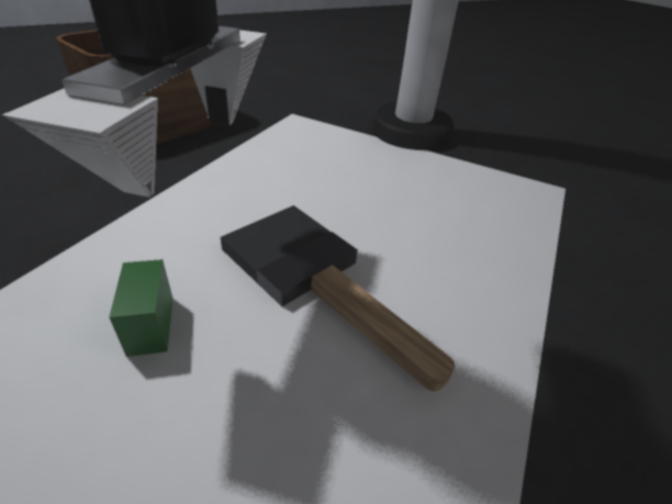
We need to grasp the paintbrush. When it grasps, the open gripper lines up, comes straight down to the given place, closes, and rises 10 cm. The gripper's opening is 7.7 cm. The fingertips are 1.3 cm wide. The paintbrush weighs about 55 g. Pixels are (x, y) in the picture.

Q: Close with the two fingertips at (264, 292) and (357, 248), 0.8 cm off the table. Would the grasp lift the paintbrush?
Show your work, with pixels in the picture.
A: Way in: clear.
The fingers overlap it by 0.5 cm from their tips.
Width at the pads: 6.7 cm
Once gripped, the pads press on it head-on.
Weight: about 55 g
Center of mass: (314, 271), 0.1 cm horizontally from the middle of where it's gripped
The pads can hold that.
Answer: Yes
